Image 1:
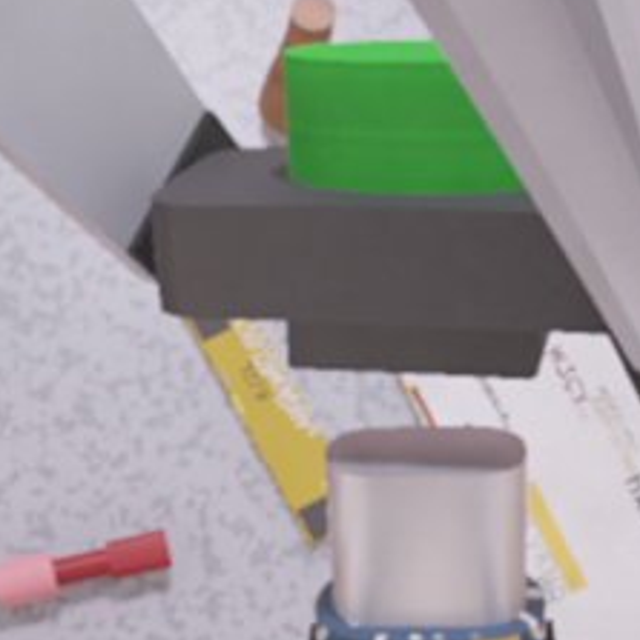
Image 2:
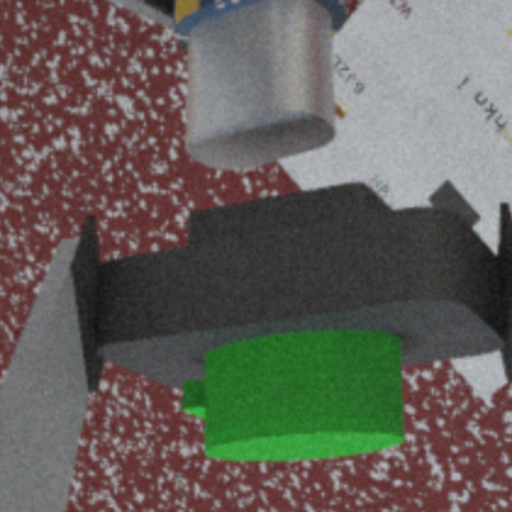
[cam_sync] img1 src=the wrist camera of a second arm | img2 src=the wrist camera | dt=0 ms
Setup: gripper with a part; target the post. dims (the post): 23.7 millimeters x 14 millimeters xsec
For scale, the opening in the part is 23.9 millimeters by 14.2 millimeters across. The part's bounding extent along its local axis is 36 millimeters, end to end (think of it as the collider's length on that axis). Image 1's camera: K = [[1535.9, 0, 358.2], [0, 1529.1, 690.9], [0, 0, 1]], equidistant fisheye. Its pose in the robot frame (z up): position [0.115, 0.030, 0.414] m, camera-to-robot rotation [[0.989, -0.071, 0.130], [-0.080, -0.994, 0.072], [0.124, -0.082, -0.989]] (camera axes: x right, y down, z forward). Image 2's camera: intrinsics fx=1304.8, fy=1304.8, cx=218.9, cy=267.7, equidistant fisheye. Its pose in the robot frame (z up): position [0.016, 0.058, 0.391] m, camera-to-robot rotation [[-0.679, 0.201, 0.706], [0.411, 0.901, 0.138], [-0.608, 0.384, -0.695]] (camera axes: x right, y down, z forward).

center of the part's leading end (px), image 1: (423,348)
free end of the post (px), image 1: (425,450)
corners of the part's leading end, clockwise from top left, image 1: (322,319), (552,329), (537,382), (284,370)
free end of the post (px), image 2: (260,141)
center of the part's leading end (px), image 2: (297,216)
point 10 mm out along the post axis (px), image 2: (260,201)
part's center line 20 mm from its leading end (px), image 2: (300,341)
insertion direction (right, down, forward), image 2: [0.01, -0.93, 0.36]
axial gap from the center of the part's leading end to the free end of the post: 8.9 mm
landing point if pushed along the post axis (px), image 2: (296,165)
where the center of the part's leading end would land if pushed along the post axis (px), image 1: (425,415)
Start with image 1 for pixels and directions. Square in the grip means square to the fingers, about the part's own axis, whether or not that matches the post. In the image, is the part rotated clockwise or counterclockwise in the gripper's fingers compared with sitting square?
counterclockwise
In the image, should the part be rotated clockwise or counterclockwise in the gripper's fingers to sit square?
clockwise
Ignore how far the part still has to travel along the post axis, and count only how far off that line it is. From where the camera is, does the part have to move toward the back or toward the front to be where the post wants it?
front
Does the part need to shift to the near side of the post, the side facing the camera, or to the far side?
near
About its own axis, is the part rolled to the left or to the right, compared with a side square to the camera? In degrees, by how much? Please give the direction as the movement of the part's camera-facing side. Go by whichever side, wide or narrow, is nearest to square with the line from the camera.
10° left
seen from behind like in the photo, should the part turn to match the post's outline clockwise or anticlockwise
anticlockwise
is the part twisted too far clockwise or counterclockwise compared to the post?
clockwise
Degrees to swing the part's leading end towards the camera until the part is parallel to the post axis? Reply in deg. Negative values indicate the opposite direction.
-2
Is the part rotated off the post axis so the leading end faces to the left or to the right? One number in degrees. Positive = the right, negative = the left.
-1
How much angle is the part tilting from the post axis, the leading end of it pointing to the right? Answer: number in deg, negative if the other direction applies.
-1
